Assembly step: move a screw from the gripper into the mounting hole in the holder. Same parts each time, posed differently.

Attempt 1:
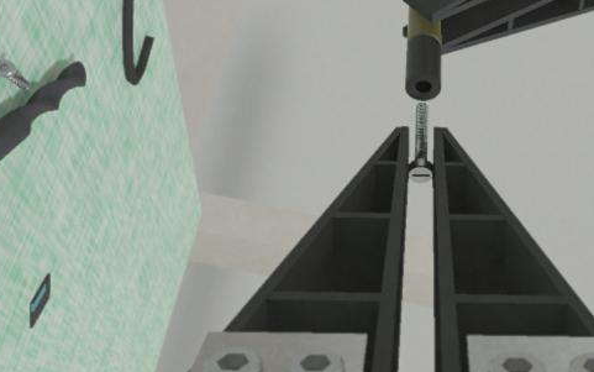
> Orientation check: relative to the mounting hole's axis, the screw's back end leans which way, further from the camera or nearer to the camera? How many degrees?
0°
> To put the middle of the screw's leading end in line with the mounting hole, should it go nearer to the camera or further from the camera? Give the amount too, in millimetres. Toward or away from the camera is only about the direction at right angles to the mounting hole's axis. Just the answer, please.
Nearer, 5 mm
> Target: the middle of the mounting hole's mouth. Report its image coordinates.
x=423, y=87
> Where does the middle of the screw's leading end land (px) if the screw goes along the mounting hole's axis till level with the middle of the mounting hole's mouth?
x=422, y=102
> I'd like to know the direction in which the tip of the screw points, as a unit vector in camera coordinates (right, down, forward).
[0.00, -0.60, 0.80]
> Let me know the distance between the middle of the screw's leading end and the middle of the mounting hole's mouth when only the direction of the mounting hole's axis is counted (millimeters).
1 mm

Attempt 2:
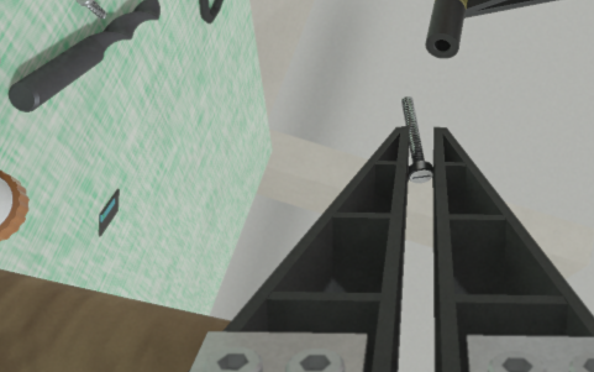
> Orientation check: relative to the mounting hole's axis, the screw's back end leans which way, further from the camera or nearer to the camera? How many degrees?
Further, 3°
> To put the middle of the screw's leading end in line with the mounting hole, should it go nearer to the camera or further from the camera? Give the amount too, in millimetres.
Nearer, 3 mm
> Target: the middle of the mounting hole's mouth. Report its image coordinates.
x=442, y=46
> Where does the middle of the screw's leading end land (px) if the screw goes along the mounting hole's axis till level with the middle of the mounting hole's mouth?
x=418, y=49
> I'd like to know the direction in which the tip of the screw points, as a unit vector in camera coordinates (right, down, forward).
[-0.17, -0.71, 0.69]
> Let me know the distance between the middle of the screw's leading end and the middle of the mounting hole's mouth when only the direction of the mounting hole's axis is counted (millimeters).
18 mm

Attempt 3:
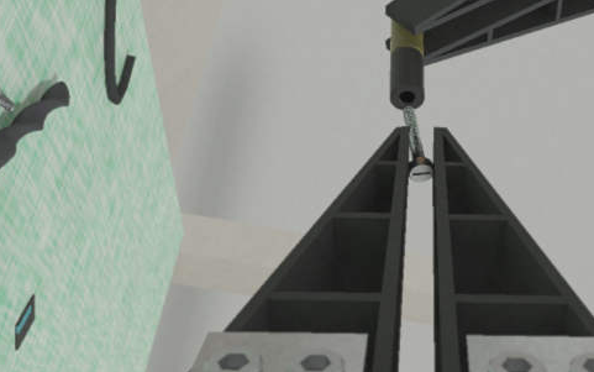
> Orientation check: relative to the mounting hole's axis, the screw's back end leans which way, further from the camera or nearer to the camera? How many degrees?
Nearer, 4°
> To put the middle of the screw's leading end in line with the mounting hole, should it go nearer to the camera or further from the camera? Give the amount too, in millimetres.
0 mm
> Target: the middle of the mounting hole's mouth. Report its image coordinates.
x=407, y=97
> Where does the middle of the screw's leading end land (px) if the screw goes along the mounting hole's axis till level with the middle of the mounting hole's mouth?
x=408, y=97
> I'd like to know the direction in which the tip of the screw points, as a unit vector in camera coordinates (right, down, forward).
[-0.16, -0.53, 0.83]
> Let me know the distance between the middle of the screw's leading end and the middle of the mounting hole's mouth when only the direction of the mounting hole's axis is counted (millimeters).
5 mm

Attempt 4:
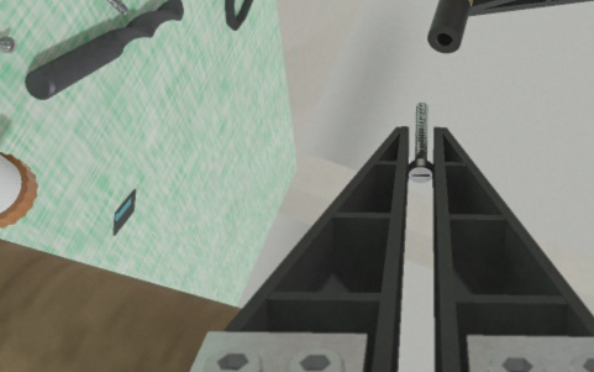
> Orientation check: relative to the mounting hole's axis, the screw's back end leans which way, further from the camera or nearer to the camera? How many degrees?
Nearer, 3°
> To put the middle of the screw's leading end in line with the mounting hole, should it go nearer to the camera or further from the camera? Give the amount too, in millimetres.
Nearer, 8 mm
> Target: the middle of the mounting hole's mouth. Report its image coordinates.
x=444, y=40
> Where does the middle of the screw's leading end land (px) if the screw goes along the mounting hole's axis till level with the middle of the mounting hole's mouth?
x=435, y=62
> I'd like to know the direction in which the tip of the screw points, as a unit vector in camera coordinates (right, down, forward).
[0.00, -0.60, 0.80]
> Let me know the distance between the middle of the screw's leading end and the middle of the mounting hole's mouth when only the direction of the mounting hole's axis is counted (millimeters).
16 mm

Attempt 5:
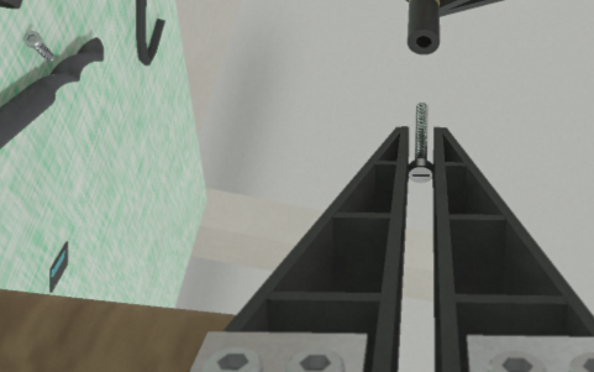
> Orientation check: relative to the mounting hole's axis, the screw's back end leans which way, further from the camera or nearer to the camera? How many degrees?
0°
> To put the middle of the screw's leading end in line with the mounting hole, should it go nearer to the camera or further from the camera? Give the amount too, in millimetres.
0 mm
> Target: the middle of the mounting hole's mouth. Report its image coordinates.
x=423, y=42
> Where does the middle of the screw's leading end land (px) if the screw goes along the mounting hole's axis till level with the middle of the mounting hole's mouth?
x=423, y=42
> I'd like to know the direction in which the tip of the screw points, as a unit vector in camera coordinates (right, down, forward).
[0.00, -0.60, 0.80]
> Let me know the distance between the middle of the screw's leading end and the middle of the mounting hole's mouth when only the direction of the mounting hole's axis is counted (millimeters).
24 mm

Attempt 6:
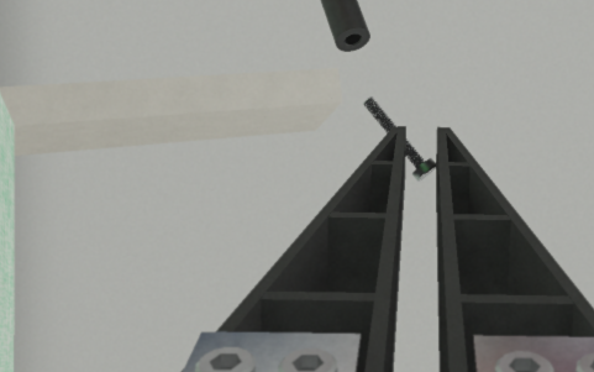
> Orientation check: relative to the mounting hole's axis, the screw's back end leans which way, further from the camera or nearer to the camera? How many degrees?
Further, 20°
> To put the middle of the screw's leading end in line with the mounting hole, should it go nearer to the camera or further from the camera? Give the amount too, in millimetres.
Nearer, 2 mm
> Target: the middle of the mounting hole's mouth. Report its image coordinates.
x=353, y=40
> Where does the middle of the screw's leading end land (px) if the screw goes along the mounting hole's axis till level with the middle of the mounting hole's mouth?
x=348, y=46
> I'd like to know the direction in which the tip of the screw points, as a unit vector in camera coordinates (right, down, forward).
[-0.64, -0.73, 0.24]
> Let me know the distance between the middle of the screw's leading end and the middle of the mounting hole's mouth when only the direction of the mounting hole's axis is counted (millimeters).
16 mm

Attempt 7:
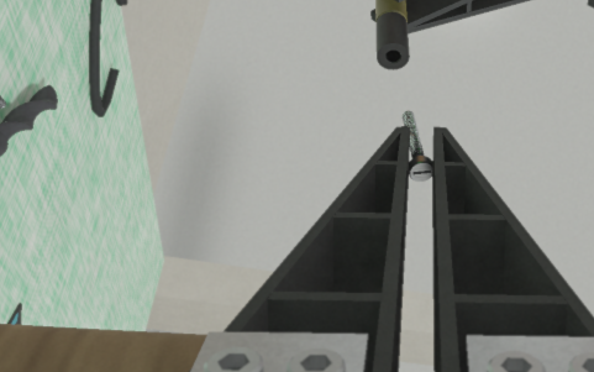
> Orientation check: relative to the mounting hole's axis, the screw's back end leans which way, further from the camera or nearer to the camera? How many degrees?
Nearer, 5°
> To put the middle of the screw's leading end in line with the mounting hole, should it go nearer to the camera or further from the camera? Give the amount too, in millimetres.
Nearer, 2 mm
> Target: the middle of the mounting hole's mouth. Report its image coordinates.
x=393, y=56
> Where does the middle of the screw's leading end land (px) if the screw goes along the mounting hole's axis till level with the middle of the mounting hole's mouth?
x=404, y=62
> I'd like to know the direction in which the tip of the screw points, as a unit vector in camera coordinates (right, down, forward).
[-0.17, -0.46, 0.87]
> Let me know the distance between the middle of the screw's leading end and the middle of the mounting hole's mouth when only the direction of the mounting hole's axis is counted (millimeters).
21 mm

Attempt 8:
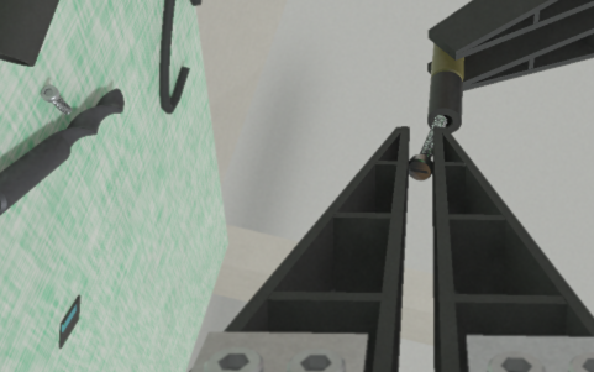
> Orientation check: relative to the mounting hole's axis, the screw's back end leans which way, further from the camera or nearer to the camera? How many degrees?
Nearer, 10°
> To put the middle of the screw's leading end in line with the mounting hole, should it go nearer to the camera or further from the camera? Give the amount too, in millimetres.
Further, 4 mm
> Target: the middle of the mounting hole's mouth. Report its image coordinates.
x=444, y=121
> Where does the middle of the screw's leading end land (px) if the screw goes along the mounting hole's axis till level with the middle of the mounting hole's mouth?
x=441, y=108
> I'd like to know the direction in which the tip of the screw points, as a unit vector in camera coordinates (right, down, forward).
[0.22, -0.39, 0.89]
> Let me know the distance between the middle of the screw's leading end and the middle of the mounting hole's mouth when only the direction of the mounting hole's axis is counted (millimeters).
4 mm
